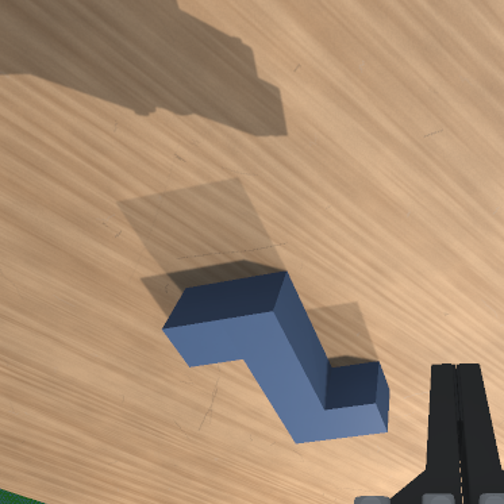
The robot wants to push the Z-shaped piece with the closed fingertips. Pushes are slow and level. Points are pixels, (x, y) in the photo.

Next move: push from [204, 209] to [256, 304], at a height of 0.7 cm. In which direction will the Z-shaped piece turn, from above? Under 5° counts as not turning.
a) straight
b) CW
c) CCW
a
